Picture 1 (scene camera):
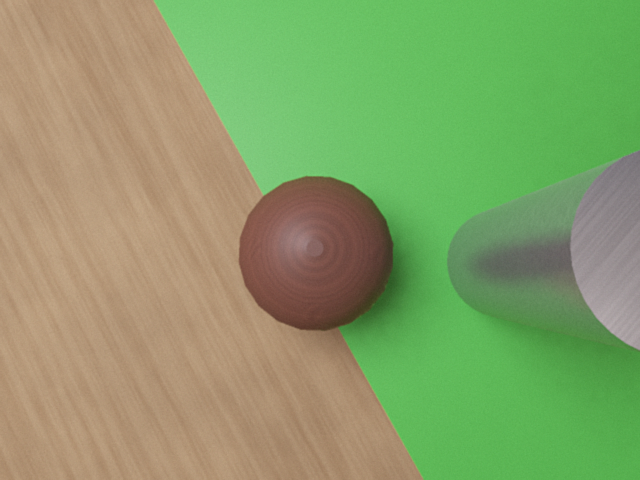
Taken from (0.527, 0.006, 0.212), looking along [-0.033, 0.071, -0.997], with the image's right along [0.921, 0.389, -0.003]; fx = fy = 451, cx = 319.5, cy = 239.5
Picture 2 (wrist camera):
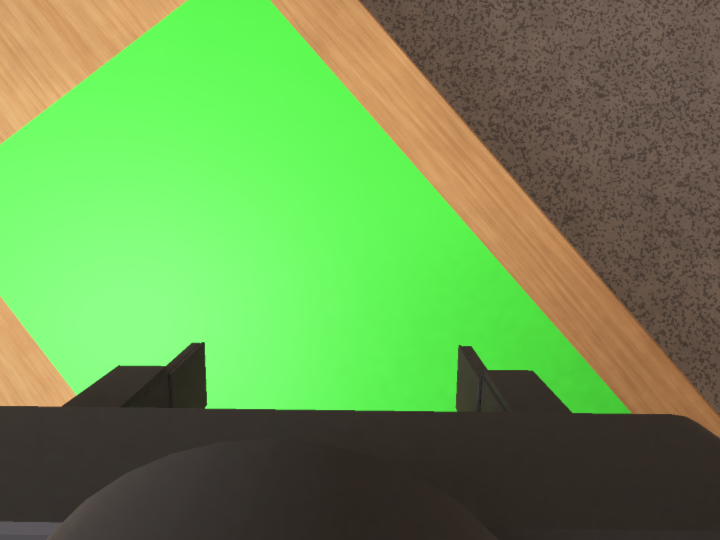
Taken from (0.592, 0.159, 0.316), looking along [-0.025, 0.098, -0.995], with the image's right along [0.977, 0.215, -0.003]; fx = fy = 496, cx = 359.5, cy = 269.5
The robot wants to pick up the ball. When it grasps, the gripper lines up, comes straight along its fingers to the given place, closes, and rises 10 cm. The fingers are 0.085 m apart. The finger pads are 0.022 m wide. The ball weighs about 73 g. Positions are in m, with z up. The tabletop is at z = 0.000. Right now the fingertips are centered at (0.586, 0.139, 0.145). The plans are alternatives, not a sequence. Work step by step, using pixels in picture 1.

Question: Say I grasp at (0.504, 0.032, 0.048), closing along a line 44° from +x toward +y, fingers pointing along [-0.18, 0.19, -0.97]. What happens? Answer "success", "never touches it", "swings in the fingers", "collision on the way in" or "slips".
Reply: Open fingertips: (182, 225) and (398, 144)
Their height above the table: 0.048 m
Way in: clear.
The fingers overlap it by 0.015 m from their tips.
They meet a corner or a slope.
That's too steep for friction to hold.
Answer: slips

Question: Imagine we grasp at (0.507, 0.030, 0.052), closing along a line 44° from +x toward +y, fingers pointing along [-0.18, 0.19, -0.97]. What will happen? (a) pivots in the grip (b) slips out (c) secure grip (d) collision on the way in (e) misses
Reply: Open fingertips: (185, 233) and (408, 150)
Their height above the table: 0.052 m
Way in: clear.
The fingers overlap it by 0.011 m from their tips.
They meet a corner or a slope.
That's too steep for friction to hold.
Answer: b

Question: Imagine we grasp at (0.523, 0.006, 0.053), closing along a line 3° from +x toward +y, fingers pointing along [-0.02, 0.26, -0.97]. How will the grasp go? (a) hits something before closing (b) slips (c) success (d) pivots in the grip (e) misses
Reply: Open fingertips: (196, 230) and (424, 311)
Their height above the table: 0.053 m
Way in: clear.
The fingers overlap it by 0.007 m from their tips.
They meet a corner or a slope.
That's too steep for friction to hold.
Answer: b

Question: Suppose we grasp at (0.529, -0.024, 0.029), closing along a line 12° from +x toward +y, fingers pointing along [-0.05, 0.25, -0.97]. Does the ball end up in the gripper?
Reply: Open fingertips: (191, 326) and (400, 367)
Their height above the table: 0.029 m
Way in: clear.
The fingers overlap it by 0.008 m from their tips.
They only catch its edge, so the first finger pushes it aside.
Answer: No.

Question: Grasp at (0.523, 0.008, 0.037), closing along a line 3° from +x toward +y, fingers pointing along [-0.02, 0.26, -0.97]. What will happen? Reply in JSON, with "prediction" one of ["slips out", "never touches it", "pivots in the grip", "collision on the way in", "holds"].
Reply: Open fingertips: (210, 228) and (417, 302)
Their height above the table: 0.037 m
Way in: clear.
The fingers overlap it by 0.023 m from their tips.
Width at the pads: 0.058 m
Once gripped, the pads press on it about 10° from head-on.
Weight: about 73 g
Center of mass: (316, 252)
The pads can hold that.
Answer: {"prediction": "holds"}
